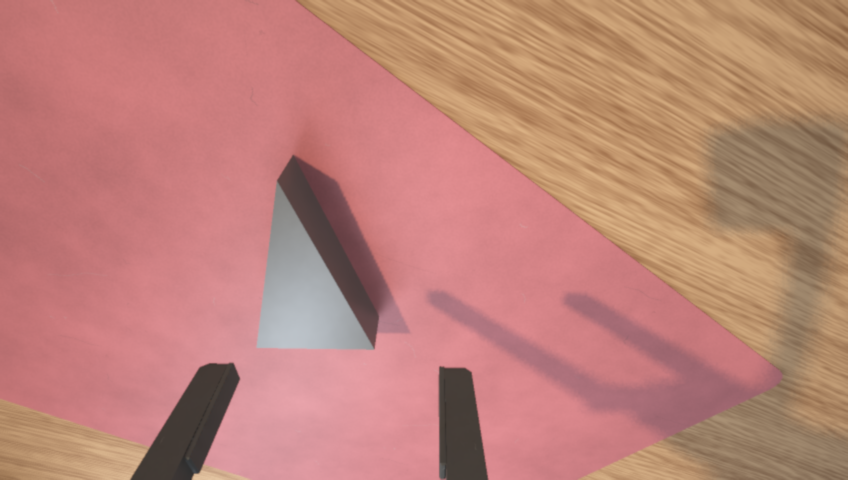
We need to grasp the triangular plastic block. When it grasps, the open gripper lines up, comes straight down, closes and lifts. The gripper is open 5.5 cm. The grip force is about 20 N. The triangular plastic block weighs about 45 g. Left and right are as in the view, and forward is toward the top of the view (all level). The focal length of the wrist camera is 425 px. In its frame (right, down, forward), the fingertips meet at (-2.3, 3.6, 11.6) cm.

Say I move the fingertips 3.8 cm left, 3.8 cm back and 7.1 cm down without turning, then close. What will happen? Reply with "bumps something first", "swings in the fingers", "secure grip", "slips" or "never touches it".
bumps something first

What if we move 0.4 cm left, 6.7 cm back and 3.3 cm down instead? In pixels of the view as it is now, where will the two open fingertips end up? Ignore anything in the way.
(296, 403) and (424, 406)

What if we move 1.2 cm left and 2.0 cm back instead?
(214, 411) and (395, 414)

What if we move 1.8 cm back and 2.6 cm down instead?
(278, 341) and (437, 344)

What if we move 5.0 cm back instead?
(275, 461) and (435, 464)
